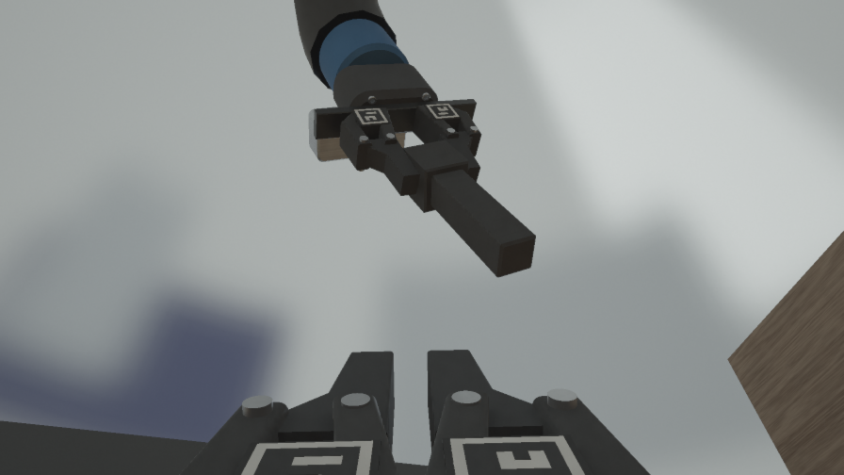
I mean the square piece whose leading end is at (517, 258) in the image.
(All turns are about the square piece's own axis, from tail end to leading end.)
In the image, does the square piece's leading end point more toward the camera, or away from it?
toward
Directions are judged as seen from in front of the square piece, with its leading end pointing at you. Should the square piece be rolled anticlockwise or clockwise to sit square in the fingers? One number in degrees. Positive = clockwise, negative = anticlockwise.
+5
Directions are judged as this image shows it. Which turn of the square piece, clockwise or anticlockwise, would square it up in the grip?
clockwise
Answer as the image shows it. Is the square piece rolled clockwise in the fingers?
no
